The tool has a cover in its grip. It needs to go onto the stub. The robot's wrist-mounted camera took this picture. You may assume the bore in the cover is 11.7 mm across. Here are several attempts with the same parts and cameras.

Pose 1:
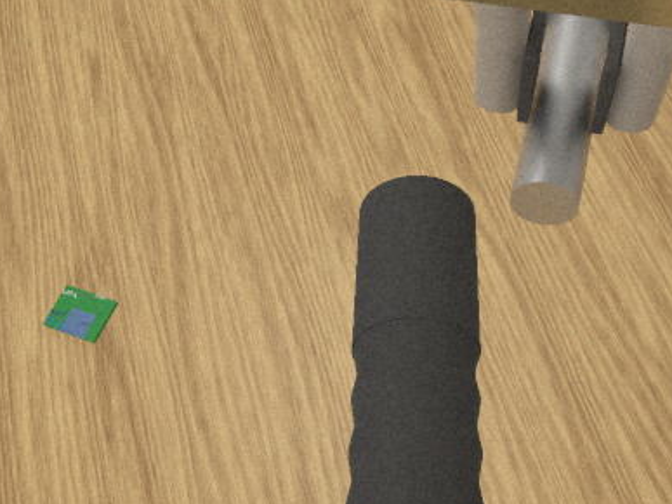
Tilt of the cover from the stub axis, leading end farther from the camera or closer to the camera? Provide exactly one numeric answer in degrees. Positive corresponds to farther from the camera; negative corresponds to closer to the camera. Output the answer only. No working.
+7
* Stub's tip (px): [543, 204]
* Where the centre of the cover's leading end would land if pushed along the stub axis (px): [436, 143]
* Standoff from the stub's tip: 12.9 mm

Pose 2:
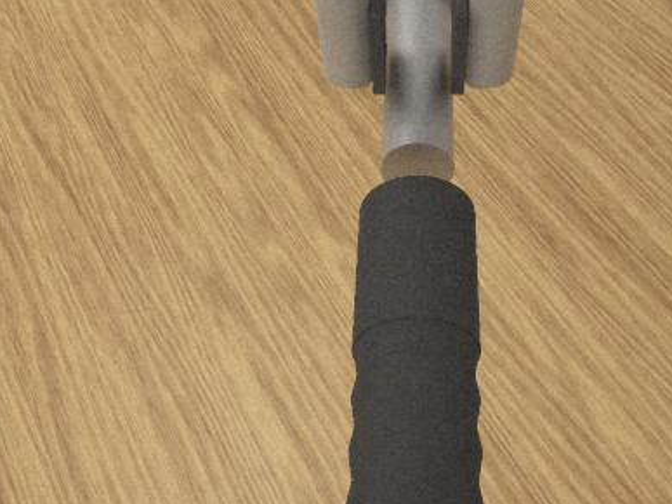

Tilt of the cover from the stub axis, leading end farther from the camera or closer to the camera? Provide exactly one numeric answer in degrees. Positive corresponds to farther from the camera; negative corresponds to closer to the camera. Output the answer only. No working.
0
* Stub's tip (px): [417, 170]
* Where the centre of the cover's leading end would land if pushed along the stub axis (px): [417, 170]
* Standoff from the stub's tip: 8.5 mm

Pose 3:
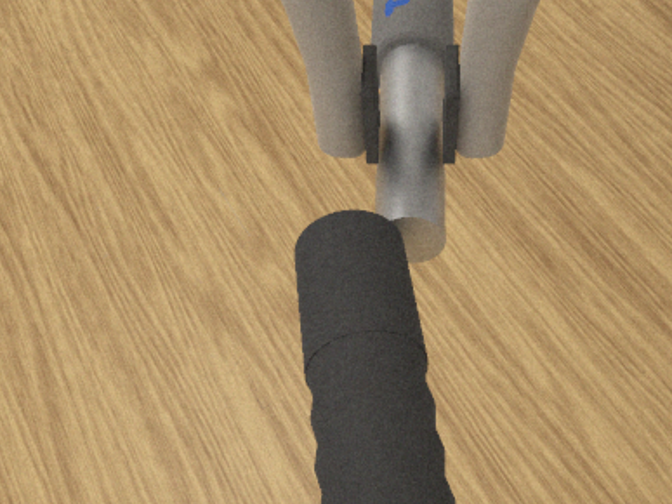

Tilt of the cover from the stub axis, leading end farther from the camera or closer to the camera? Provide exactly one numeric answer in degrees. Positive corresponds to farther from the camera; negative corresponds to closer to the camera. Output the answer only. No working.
+8
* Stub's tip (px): [409, 241]
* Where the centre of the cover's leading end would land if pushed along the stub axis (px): [349, 241]
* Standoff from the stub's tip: 1.8 mm

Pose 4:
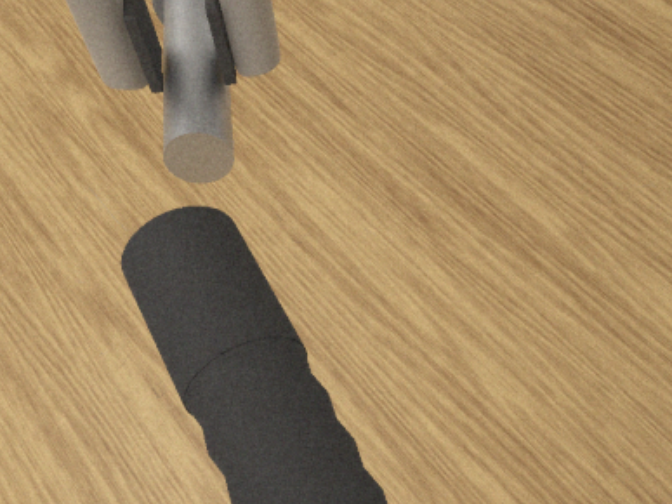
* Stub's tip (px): [198, 158]
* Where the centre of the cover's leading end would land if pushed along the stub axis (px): [179, 130]
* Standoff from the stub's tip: 22.8 mm

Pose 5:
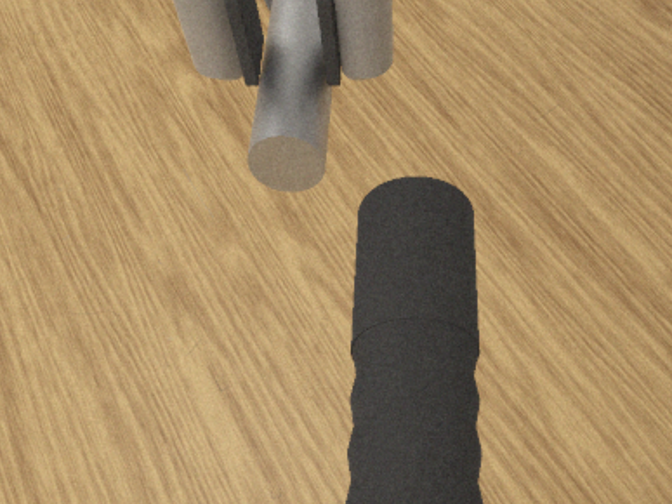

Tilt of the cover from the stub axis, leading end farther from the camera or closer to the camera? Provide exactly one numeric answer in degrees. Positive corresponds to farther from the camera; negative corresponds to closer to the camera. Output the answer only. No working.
0
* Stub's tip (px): [286, 165]
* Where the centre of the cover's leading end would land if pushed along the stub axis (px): [415, 191]
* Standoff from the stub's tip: 4.5 mm

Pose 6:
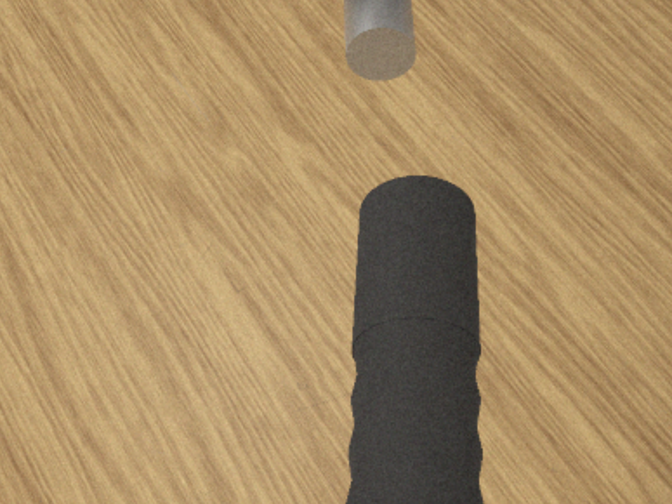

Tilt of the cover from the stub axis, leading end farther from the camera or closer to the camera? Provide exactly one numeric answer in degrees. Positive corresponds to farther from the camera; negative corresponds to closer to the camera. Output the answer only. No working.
+7
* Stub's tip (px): [381, 55]
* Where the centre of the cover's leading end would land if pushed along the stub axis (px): [404, 62]
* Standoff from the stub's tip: 28.3 mm

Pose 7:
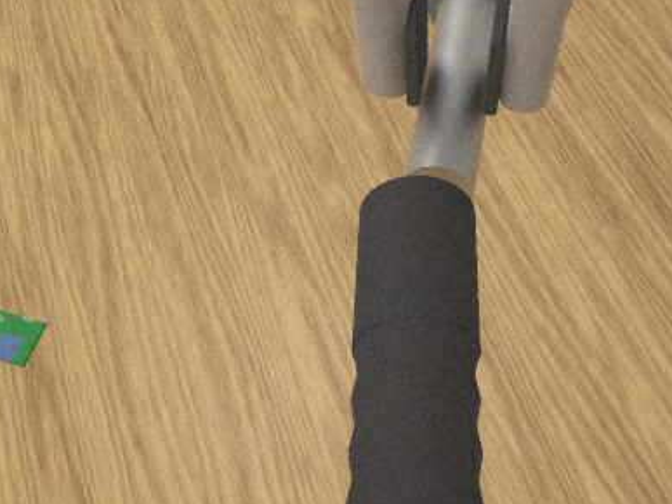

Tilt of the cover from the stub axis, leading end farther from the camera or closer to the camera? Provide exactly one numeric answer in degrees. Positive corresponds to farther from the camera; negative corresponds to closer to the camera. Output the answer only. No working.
+6
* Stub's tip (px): [438, 190]
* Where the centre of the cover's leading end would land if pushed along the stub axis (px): [425, 172]
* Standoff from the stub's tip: 7.5 mm

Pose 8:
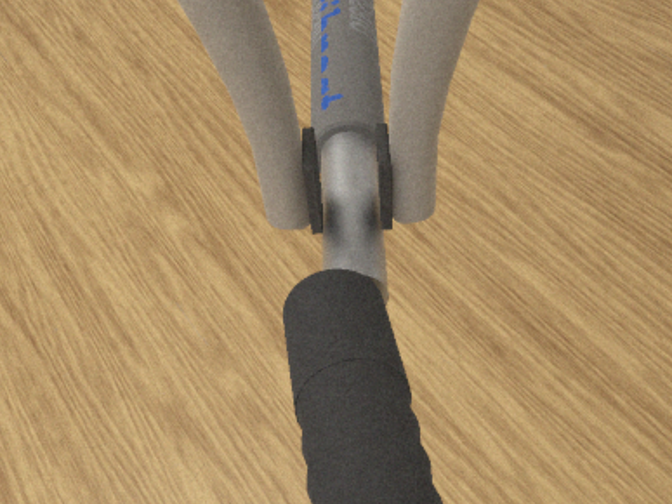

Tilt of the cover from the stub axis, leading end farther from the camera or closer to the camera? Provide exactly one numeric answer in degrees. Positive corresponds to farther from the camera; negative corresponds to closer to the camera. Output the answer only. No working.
+12
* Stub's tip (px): [355, 298]
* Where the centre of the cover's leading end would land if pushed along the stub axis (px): [333, 298]
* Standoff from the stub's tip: 2.8 mm
